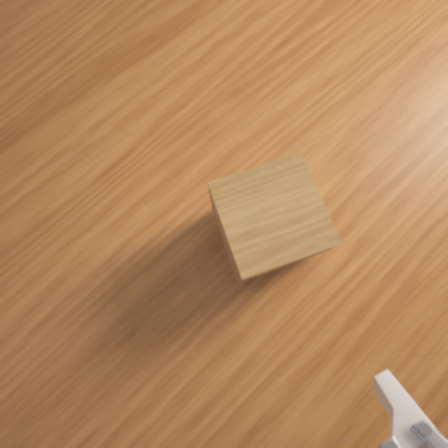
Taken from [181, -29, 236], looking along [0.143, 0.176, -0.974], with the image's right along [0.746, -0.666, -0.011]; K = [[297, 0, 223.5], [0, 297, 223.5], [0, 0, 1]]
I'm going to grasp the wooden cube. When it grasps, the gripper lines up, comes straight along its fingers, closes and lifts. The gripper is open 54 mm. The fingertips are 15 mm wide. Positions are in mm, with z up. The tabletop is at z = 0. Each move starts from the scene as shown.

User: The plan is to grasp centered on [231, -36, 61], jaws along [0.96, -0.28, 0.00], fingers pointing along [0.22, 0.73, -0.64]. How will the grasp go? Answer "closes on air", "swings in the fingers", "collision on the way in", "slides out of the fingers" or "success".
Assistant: collision on the way in

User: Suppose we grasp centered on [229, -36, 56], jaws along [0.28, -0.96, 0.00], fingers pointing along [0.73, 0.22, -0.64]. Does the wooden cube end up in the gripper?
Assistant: No

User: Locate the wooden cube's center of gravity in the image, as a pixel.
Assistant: [266, 224]
